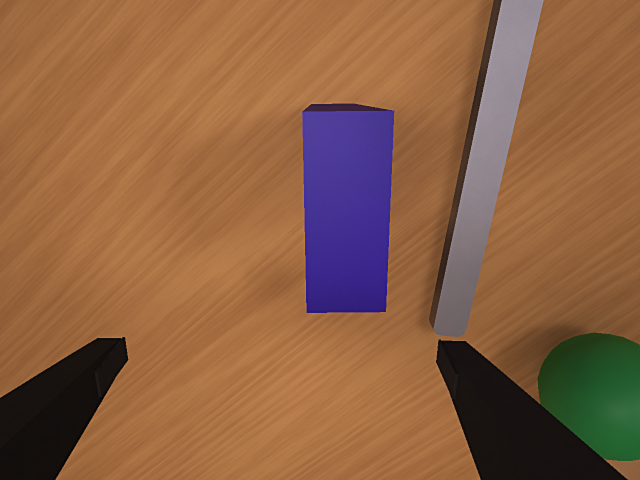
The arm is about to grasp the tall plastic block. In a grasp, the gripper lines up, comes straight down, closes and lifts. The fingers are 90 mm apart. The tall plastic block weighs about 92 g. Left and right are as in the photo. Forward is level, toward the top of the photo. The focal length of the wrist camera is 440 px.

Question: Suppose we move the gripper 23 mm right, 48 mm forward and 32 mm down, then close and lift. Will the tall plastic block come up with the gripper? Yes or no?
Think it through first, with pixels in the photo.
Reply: Open fingertips: (218, 165) and (495, 168)
Their height above the table: 65 mm
Way in: clear.
The fingers overlap it by 47 mm from their tips.
Width at the pads: 20 mm
Once gripped, the pads press on it head-on.
Weight: about 92 g
Center of mass: (337, 176), 5 mm horizontally from the middle of where it's gripped
The pads can hold that.
Answer: Yes
